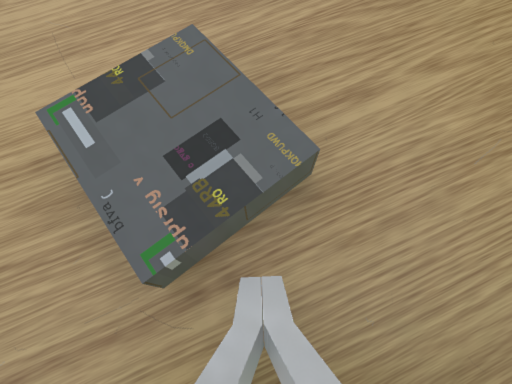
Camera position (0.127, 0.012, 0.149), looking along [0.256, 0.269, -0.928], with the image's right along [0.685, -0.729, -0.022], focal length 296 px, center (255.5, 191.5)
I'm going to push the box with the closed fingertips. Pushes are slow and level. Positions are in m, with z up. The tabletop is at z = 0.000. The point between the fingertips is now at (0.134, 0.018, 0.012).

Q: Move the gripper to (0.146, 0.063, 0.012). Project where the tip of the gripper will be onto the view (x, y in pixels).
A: (212, 202)

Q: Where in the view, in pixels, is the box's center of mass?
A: (179, 144)

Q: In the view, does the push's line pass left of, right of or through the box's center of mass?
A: Through it

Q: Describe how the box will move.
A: It slides along with almost no turn.
